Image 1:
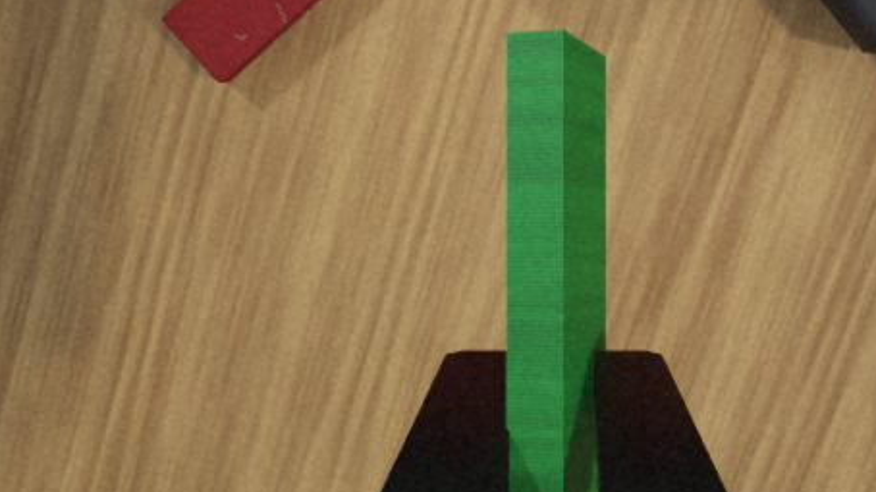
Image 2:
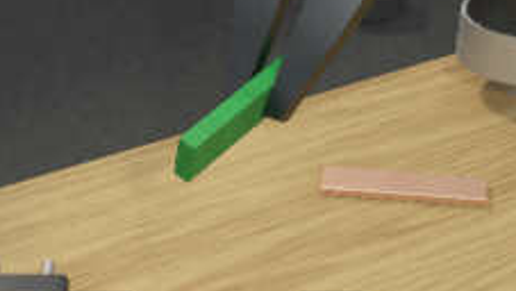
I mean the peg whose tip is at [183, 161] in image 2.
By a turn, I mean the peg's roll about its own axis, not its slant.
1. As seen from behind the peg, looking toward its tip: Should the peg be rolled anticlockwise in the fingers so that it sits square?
no
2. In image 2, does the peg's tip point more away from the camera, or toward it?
toward
